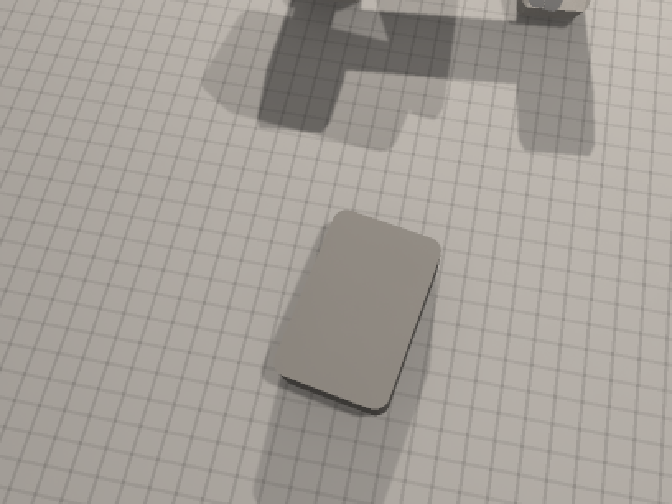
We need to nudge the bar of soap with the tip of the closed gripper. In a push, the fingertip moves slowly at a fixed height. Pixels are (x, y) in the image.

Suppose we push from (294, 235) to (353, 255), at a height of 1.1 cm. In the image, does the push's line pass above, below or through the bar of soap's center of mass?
Above it

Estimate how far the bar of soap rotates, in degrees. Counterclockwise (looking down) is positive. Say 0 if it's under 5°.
-18
